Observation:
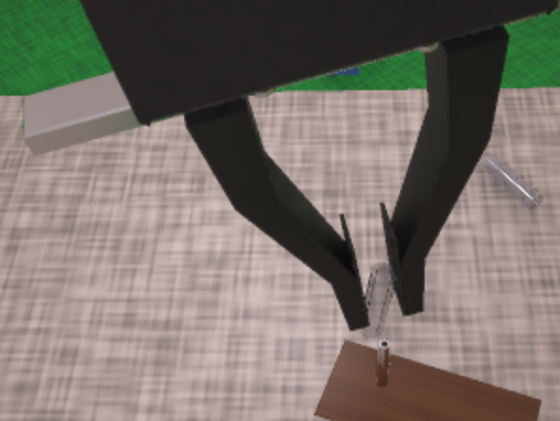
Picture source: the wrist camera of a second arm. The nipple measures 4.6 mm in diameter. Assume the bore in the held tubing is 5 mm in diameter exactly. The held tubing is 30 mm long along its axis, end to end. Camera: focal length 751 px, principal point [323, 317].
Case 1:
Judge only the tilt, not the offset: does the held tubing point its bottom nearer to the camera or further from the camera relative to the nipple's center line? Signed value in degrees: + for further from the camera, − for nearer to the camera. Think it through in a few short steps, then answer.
If it were straight, the held tubing would be seen about 31° from end-on
It's seen about 35° from end-on
Its top leans 35 - 31 = 4° further from the camera, so its bottom points nearer to the camera
Answer: -4
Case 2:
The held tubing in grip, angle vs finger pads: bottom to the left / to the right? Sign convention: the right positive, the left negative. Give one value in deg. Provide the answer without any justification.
-14
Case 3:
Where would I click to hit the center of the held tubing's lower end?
[370, 328]
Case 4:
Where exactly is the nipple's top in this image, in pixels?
[384, 344]
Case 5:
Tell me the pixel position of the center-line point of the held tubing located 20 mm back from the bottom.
[379, 293]
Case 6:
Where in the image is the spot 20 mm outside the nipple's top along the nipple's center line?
[386, 312]
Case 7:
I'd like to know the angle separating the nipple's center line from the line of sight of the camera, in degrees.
30°
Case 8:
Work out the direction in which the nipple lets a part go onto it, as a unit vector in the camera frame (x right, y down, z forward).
[0.03, 0.53, 0.85]
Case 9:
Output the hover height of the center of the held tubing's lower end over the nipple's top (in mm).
7.5 mm
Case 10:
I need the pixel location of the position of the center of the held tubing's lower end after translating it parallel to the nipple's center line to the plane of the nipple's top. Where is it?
[369, 340]
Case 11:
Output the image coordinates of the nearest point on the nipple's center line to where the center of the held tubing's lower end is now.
[385, 332]
